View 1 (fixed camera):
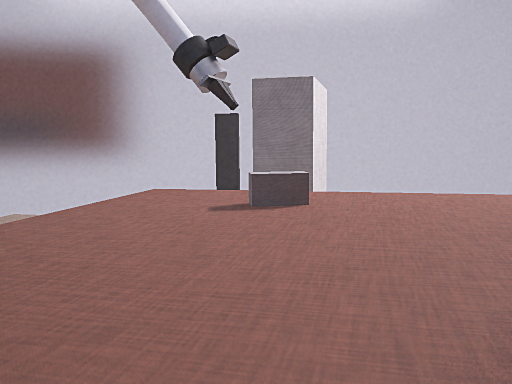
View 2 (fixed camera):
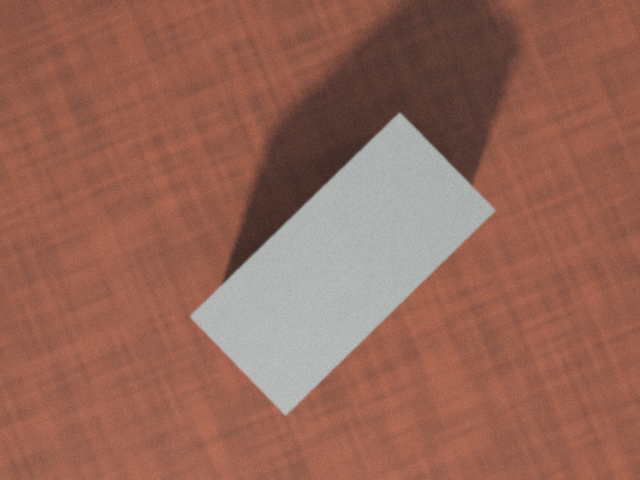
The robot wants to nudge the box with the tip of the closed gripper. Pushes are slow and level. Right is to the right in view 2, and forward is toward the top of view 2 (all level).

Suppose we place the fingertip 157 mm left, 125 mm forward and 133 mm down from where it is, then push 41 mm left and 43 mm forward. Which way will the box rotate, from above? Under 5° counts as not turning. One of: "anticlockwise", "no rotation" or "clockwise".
anticlockwise
